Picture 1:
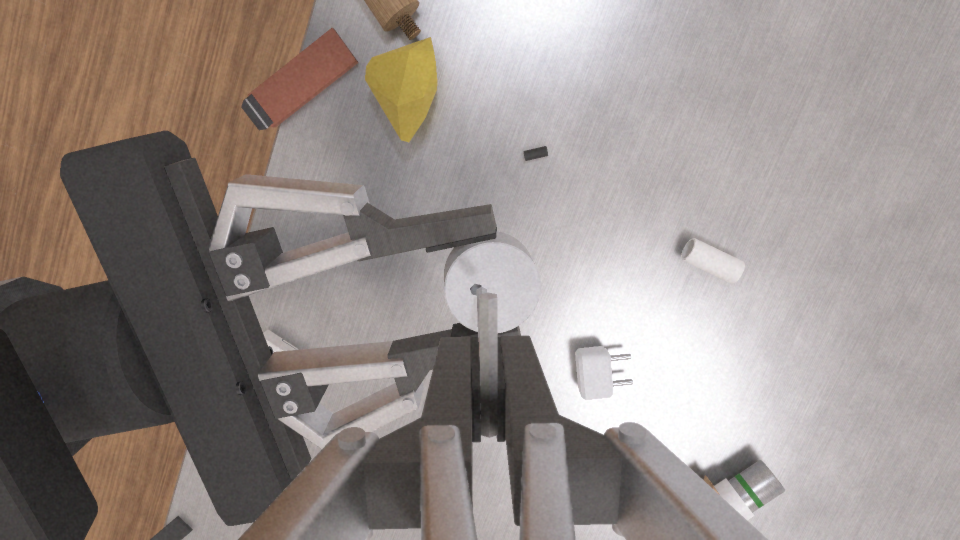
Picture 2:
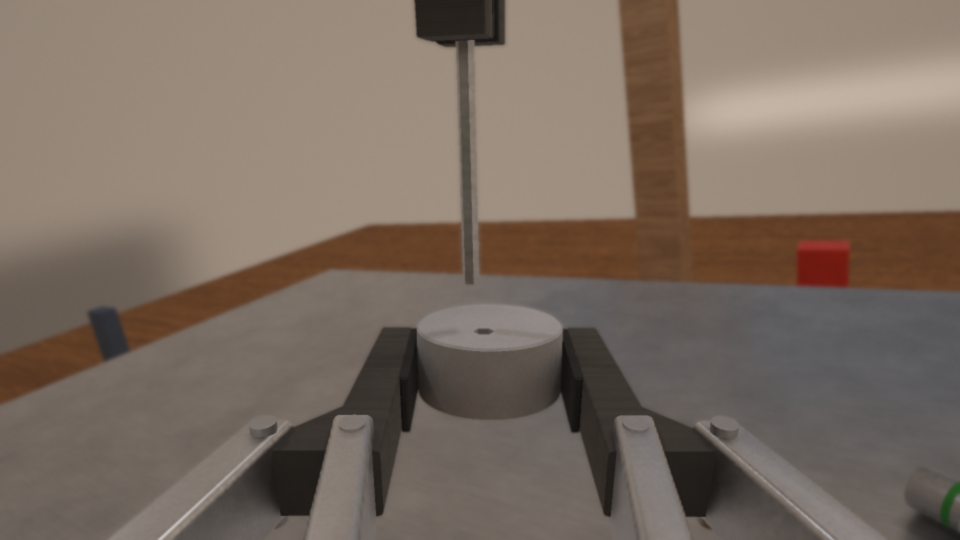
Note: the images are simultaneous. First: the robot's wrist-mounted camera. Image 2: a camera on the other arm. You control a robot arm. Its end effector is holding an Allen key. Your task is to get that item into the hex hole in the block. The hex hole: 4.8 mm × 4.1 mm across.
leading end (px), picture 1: (481, 291)
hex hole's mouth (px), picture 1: (476, 289)
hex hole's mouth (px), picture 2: (483, 331)
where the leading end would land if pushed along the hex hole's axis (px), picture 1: (479, 281)
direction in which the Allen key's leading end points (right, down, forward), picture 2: [0.02, 0.96, 0.27]
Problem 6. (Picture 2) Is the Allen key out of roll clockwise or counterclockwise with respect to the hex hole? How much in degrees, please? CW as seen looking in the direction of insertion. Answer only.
clockwise, 14.8°
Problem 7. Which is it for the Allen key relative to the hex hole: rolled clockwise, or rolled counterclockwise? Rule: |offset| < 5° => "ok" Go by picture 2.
clockwise
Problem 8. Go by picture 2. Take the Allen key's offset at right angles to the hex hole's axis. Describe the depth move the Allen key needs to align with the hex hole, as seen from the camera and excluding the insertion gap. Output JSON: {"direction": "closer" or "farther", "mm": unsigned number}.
{"direction": "closer", "mm": 1.8}
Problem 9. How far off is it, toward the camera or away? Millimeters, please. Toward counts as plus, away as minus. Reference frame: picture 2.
-1.8 mm
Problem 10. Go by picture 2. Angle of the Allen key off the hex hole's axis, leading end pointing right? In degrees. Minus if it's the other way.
+1.2
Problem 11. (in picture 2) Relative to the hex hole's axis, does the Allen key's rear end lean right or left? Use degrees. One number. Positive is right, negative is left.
-1.2
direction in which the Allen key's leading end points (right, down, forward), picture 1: [-0.02, -0.30, 0.95]
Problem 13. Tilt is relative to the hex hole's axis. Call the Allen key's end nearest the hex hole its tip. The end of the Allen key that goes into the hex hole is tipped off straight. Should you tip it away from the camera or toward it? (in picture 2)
toward
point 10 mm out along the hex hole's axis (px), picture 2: (483, 288)
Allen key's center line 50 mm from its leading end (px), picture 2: (465, 46)
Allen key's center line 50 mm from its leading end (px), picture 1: (485, 359)
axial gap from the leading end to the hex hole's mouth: 10.8 mm
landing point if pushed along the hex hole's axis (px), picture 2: (471, 328)
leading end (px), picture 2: (471, 283)
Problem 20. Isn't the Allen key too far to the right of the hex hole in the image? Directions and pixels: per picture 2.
No
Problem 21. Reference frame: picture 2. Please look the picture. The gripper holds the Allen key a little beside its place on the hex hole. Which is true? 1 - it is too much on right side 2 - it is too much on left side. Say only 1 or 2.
2
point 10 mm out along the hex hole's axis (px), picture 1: (478, 300)
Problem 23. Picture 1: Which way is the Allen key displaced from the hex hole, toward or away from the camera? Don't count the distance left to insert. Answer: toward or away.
toward
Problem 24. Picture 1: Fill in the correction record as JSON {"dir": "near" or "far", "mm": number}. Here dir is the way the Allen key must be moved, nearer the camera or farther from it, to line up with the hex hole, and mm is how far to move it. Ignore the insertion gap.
{"dir": "far", "mm": 2.9}
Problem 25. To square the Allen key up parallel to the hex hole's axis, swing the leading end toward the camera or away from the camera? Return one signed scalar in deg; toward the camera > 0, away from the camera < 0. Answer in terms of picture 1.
+1.0
